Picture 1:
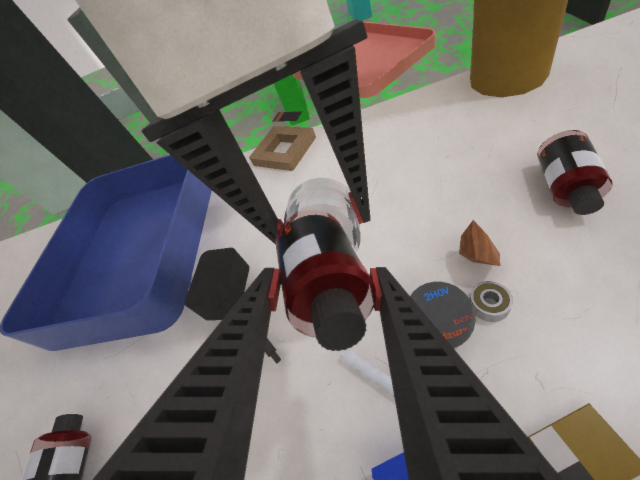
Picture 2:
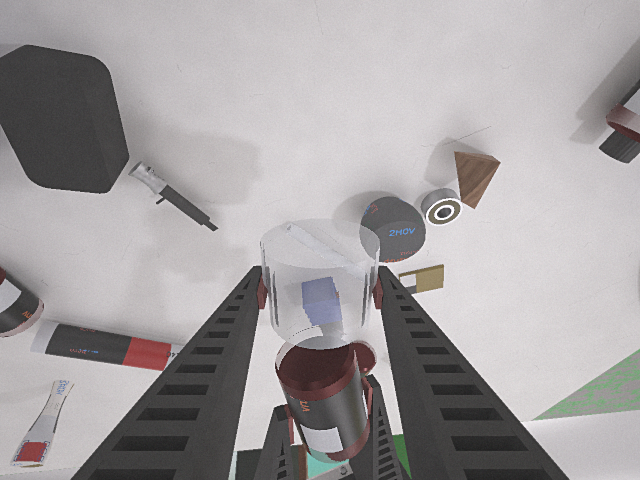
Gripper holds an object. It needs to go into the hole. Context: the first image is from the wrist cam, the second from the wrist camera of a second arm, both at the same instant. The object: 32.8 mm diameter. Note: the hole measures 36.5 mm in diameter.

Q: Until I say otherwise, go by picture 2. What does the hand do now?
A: Tilt the object's back end 11° left and 2° to the near side, pivoting on its leading end. Shift the object 2.8 mm right and 8.6 mm to the far side. Then slide it straight in.
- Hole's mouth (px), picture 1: (321, 239)
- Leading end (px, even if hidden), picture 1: (309, 239)
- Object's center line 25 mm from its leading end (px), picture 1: (319, 268)
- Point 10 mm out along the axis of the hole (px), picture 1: (321, 249)
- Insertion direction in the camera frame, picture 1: [0.01, -0.51, 0.86]
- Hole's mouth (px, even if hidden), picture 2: (319, 313)
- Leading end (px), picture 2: (313, 351)
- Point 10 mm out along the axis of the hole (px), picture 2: (319, 333)
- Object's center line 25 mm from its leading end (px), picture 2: (325, 393)
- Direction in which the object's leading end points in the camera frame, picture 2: [-0.20, -0.88, -0.44]
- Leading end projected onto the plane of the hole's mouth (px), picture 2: (313, 327)
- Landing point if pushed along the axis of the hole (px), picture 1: (310, 227)
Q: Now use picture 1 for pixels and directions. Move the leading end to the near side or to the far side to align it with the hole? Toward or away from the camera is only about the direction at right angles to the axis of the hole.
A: Far side
